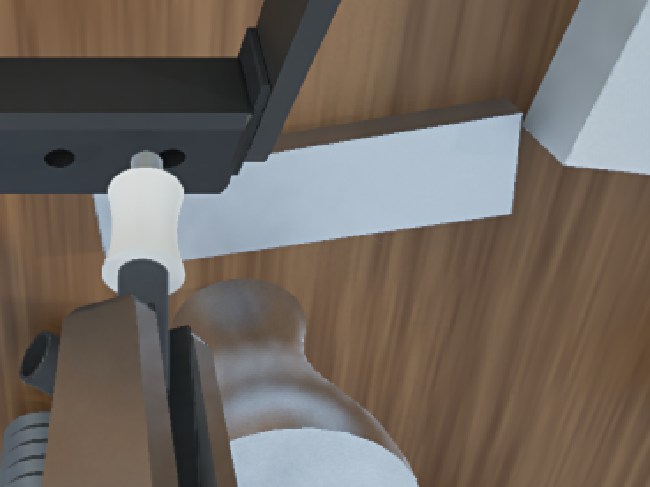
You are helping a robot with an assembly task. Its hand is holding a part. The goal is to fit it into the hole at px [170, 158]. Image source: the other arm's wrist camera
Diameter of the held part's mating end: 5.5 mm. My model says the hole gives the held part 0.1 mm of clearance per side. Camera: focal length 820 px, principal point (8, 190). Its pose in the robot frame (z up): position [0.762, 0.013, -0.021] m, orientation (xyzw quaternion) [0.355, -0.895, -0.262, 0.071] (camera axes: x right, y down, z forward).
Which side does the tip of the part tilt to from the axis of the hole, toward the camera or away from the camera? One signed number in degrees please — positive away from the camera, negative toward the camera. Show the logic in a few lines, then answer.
If it were straight, the part would be seen about 54° from end-on
It's seen about 44° from end-on
Its back end leans 54 - 44 = 10° toward the camera, so its tip points away from the camera
Final answer: 10
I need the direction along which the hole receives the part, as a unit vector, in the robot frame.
[0.31, -0.26, -0.91]
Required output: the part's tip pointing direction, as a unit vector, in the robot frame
[0.12, -0.25, -0.96]
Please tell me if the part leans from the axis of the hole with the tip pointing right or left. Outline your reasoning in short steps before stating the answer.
Tip at (146, 161)
20 mm back along its center line: (144, 246)
If it were straight, that would be at (157, 257)
The difference has a component of 11.9 px left
At about 6.13 px/mm, that's 11.9 / 6.13 = 1.9 mm
Its back end leans asin(1.9 / 20) = 5° that way, so its tip points right
Final answer: Right
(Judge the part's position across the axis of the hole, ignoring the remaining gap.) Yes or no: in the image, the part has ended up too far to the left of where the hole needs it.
Yes
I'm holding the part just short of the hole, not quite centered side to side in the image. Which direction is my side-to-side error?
Leftward.
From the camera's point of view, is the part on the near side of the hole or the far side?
The near side.
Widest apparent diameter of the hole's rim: 31 px
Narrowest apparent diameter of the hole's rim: 18 px
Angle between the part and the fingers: 12°
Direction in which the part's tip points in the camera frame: [0.13, -0.72, 0.68]
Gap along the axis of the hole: 4.4 mm
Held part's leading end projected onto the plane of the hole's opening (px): (144, 142)
